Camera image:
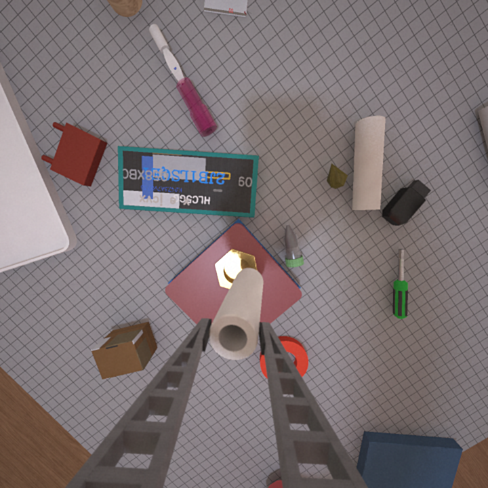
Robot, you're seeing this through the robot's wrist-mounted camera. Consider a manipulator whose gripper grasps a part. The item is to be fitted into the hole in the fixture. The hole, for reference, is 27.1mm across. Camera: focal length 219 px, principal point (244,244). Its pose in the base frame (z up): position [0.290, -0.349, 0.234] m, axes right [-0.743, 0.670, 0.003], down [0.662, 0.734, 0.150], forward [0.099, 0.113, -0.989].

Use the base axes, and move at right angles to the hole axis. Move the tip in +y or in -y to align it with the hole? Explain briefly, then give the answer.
Move right ≈ -11.1 mm, along [-0.73, 0.68, 0.00]
Move away from the camera ≈ -2.1 mm, along [0.68, 0.73, 0.00]
y: -11.1 × 0.68 + -2.1 × 0.73 = -9.1 mm
=> -y
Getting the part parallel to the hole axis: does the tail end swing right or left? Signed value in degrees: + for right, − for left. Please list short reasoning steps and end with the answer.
Tip at (249,281)
50 mm back along its center line: (241,307)
If it were straight, that would be at (251,307)
The difference has a component of 9.5 px left
At about 1.58 px/mm, that's 9.5 / 1.58 = 6.0 mm
Its tail end leans asin(6.0 / 50) = 7° that way, so its tip points right
=> 7
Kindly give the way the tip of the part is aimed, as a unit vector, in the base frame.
[-0.10, 0.07, -0.99]
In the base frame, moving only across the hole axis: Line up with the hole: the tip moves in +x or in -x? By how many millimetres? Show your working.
Move right ≈ -11.1 mm, along [-0.73, 0.68, 0.00]
Move away from the camera ≈ -2.1 mm, along [0.68, 0.73, 0.00]
x: -11.1 × -0.73 + -2.1 × 0.68 = 6.7 mm
=> +x, 6.7 mm
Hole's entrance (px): (236,271)
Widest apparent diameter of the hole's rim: 28 px
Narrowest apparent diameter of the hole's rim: 27 px
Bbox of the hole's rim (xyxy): [223, 257, 250, 284]
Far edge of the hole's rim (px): (236,284)
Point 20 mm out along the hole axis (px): (236,277)
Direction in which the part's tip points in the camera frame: [0.12, -0.16, 0.98]
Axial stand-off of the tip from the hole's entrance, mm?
Can't tell exactly from this far: about 7 to 29 mm. A closer look would help.
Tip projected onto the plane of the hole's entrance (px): (248,273)
